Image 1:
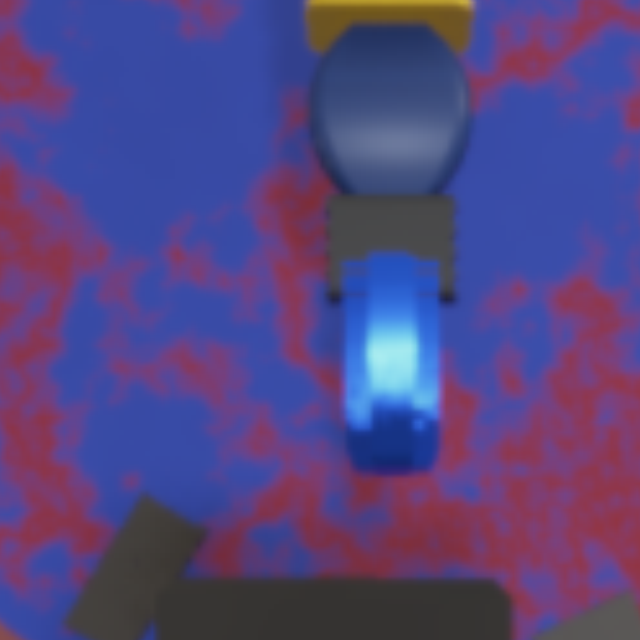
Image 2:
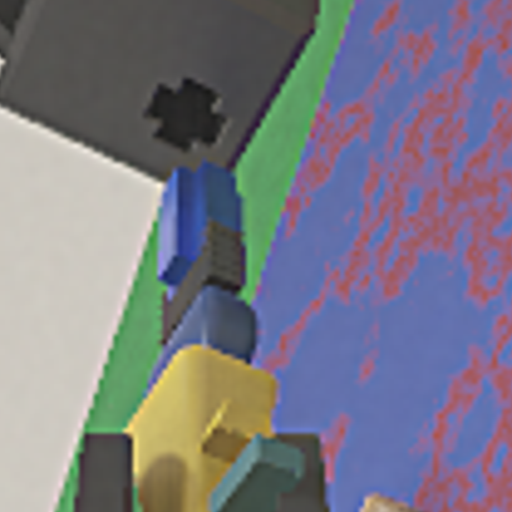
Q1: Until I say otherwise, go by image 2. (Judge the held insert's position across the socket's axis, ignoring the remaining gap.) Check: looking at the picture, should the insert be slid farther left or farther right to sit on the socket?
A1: Farther left
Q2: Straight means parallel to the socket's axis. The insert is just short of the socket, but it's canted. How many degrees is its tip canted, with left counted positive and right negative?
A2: +4°
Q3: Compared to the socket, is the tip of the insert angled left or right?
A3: Left.
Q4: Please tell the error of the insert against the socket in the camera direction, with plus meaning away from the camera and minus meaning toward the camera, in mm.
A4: +3 mm
